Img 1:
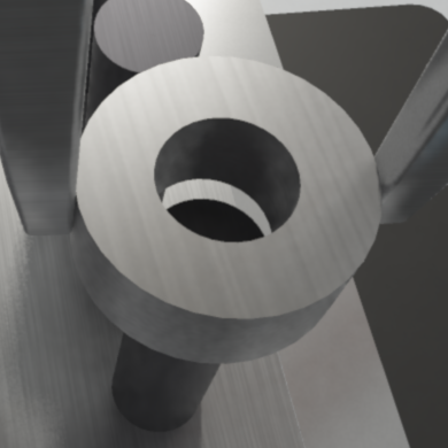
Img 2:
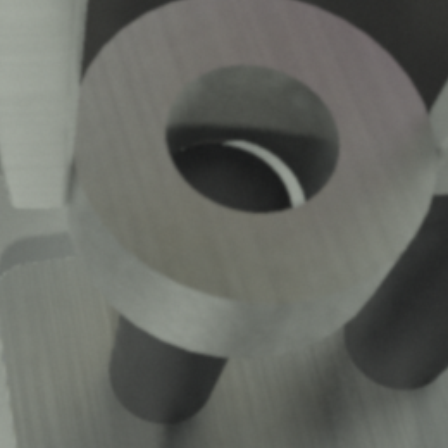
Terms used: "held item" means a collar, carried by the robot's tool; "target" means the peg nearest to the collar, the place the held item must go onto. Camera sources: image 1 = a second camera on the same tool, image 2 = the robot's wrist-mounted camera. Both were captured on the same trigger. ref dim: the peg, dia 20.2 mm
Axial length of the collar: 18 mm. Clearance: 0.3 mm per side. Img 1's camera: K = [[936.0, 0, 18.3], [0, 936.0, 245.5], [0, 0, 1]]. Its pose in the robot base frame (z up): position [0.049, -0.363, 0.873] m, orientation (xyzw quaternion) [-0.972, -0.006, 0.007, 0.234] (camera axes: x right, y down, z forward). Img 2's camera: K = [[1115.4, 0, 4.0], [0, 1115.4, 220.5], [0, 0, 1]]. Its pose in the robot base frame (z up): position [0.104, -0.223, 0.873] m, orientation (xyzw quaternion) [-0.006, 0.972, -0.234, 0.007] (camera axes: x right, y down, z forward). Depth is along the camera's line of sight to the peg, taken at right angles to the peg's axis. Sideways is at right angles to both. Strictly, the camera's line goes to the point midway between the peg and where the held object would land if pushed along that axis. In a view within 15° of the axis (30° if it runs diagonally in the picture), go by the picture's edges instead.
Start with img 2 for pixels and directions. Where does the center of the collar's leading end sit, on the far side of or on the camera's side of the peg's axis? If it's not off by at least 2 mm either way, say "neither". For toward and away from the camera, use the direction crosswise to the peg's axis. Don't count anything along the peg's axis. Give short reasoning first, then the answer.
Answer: Img 2: lower end at (227, 205), peg at (219, 206)
Img 1: lower end at (206, 235), peg at (207, 252)
Let g be the gap along the axis, d the offset away from img 2's camera, and s the offset to the right in img 2
s ≈ 1.0 mm
In img 2 it looks 0.4 mm out along the axis: 0.49 g + 0.87 d - 0.01 s = 0.4
In img 1 it looks 2.5 mm out along the axis: 0.48 g - 0.88 d - 0.02 s = 2.5
Solving: g = 3.0 mm, d = -1.2 mm
=> neither
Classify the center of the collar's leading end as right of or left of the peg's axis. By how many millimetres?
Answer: 1.0 mm right
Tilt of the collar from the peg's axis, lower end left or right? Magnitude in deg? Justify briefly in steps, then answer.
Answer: Lower end at (227, 205)
10 mm back along its center line: (240, 168)
If it were straight, that would be at (240, 168)
The difference has a component of 0.0 px right
At about 8.09 px/mm, that's 0.0 / 8.09 = 0.0 mm
Its top leans asin(0.0 / 10) = 0° that way
=> 0°
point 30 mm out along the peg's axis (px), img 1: (245, 151)
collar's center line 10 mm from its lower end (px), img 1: (217, 204)
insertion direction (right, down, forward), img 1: [0.01, 0.45, 0.89]
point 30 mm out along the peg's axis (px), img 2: (261, 82)
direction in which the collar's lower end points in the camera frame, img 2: [0.01, 0.45, 0.89]
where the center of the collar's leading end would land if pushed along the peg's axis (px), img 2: (223, 216)
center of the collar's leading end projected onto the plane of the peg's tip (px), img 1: (203, 244)
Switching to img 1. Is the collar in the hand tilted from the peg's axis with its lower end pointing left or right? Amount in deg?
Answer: 0°
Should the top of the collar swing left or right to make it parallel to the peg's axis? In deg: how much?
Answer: 0°
